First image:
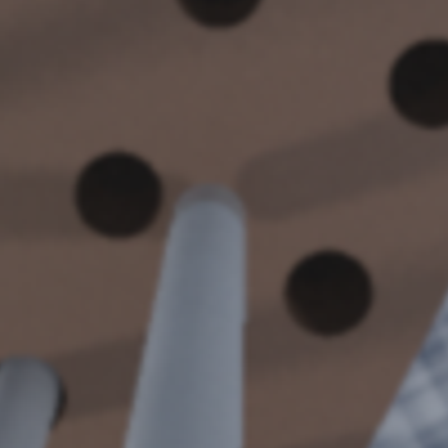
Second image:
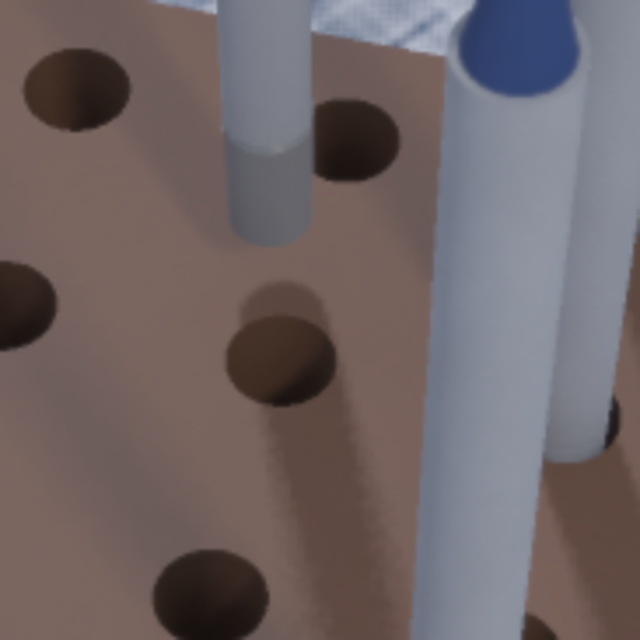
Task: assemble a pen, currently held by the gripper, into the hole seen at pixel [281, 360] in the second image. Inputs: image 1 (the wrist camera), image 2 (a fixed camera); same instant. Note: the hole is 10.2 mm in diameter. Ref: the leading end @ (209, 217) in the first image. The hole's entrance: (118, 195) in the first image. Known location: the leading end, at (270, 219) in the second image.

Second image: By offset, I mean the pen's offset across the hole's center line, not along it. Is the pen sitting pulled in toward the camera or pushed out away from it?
Pushed out away from the camera, 10.3 mm.
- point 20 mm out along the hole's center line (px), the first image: (110, 227)
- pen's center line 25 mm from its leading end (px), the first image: (204, 257)
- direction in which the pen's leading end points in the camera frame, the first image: [0.09, -0.20, 0.98]
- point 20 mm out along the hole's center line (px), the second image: (280, 219)
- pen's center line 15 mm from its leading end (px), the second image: (267, 109)
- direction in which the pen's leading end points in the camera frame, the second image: [0.01, 0.43, 0.90]
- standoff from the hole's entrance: 7.2 mm
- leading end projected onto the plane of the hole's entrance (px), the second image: (271, 269)
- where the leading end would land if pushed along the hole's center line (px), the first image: (209, 205)
